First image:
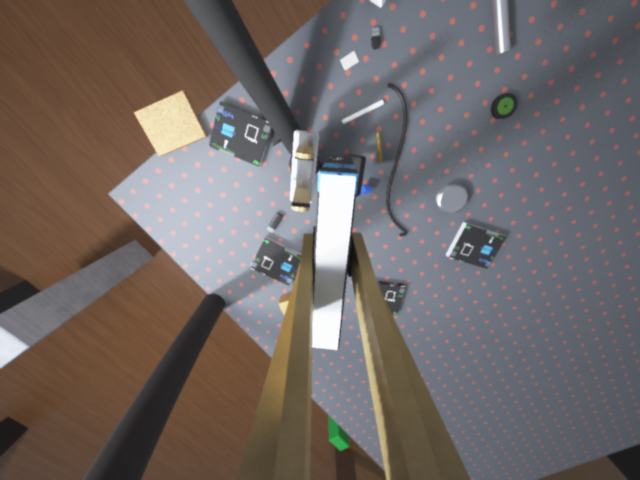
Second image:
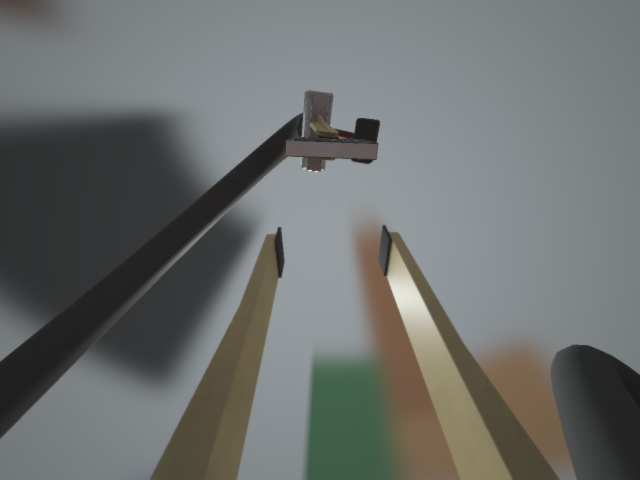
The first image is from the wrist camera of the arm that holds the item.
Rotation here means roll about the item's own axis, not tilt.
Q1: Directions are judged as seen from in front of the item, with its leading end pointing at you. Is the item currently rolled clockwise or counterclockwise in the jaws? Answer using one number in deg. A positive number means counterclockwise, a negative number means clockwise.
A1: 4

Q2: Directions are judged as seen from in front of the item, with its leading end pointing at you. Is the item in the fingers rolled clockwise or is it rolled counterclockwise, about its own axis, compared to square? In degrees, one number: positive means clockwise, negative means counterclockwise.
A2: -4
